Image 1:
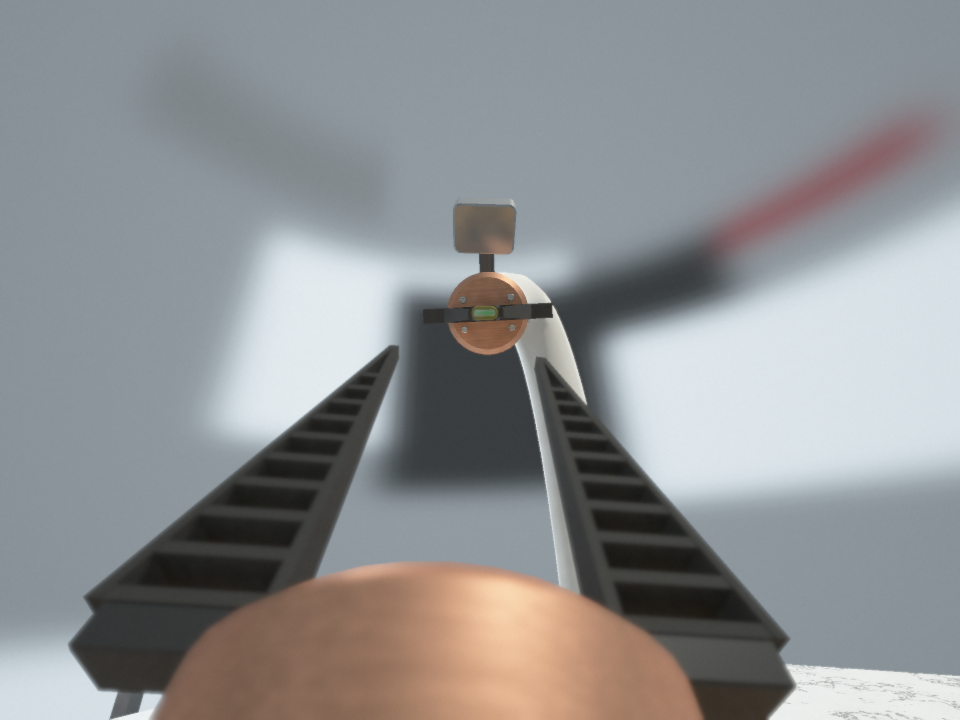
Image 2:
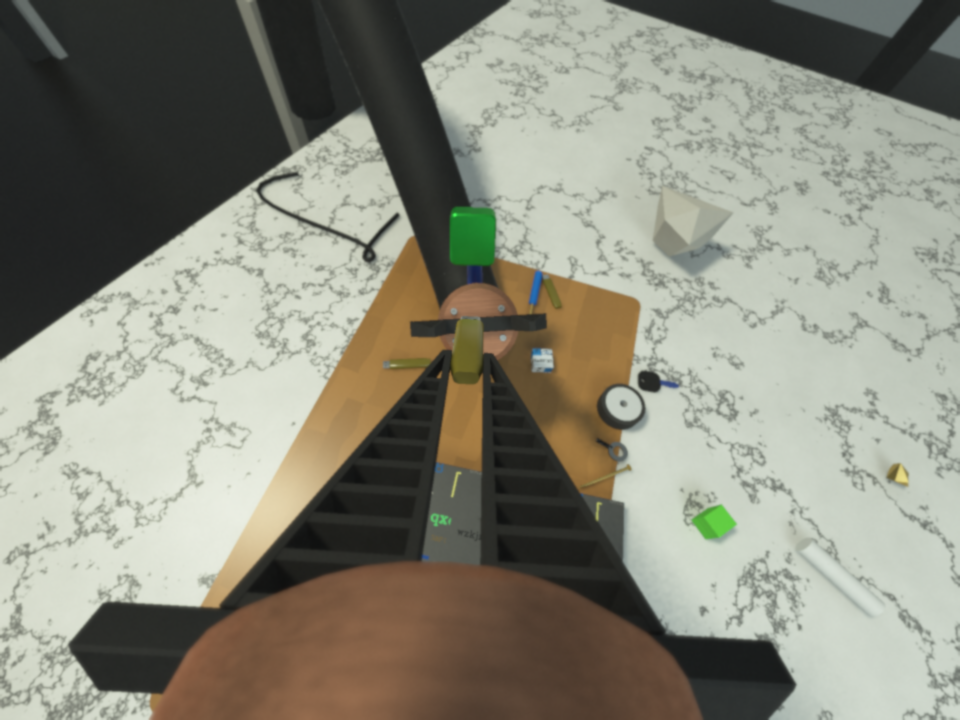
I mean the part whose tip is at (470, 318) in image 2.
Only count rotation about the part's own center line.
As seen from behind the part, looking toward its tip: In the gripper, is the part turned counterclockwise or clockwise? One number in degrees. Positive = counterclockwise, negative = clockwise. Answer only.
2
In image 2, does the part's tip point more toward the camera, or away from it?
away
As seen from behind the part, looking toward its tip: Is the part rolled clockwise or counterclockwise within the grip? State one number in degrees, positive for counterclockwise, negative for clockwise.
2
